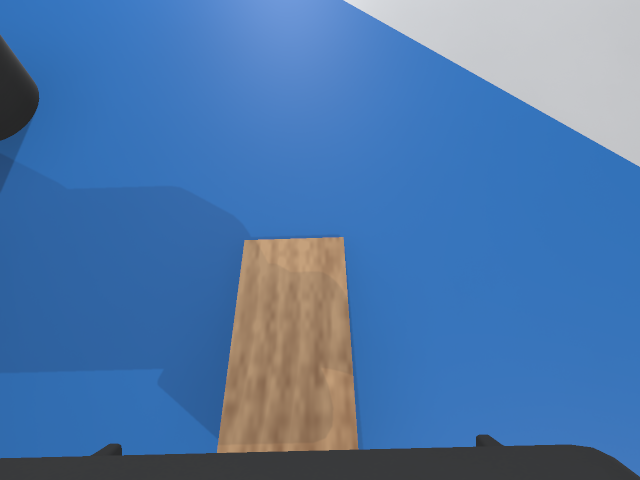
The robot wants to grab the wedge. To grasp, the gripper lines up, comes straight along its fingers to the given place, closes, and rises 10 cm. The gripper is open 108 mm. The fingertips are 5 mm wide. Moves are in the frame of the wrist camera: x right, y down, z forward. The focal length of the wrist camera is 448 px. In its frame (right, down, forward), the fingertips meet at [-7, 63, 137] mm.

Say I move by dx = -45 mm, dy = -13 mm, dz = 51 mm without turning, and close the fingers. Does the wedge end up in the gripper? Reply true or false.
false

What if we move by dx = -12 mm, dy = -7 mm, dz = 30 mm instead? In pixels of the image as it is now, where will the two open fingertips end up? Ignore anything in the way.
[125, 395] and [415, 387]

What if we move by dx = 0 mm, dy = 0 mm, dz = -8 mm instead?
[109, 463] and [485, 454]

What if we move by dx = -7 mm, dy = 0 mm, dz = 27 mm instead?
[135, 414] and [430, 407]
